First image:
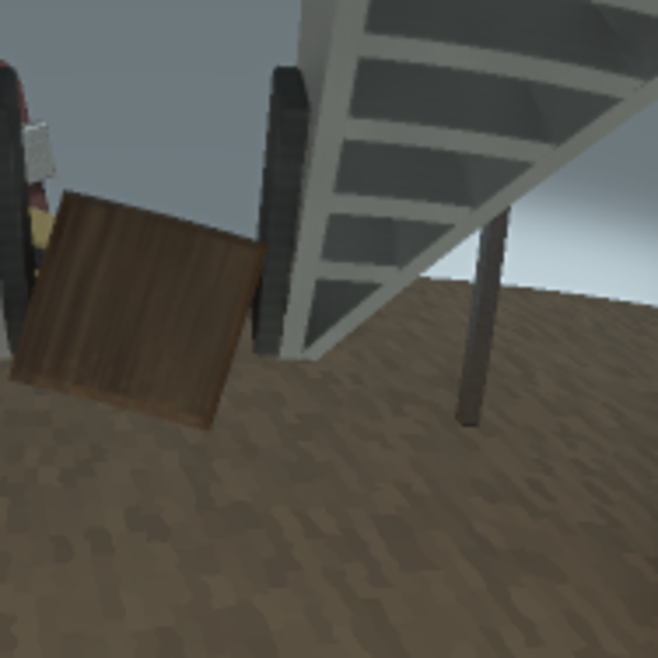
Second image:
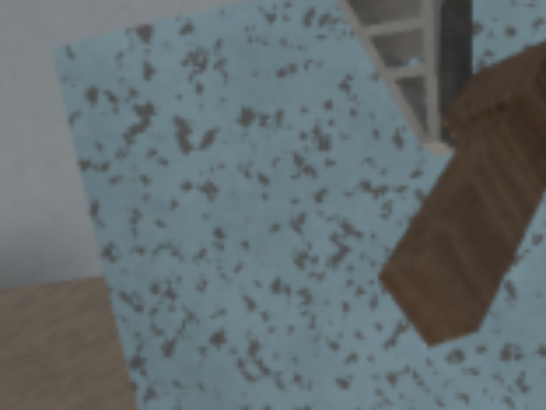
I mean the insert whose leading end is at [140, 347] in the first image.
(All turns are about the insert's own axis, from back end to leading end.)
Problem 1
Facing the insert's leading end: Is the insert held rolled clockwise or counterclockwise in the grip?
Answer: Counterclockwise
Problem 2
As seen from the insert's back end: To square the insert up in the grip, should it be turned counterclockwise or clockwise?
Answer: Counterclockwise
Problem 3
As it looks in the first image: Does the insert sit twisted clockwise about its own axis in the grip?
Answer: Yes
